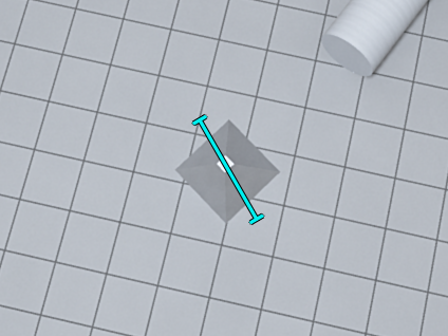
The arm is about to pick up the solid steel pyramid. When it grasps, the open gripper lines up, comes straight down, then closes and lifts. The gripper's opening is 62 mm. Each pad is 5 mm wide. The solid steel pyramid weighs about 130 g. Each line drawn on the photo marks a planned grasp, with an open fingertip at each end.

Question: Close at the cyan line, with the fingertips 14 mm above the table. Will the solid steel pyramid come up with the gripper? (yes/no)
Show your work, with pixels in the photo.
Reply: Open fingertips: (199, 120) and (256, 219)
Way in: clear.
The fingers overlap it by 10 mm from their tips.
They meet a corner or a slope.
That's too steep for friction to hold.
Answer: no
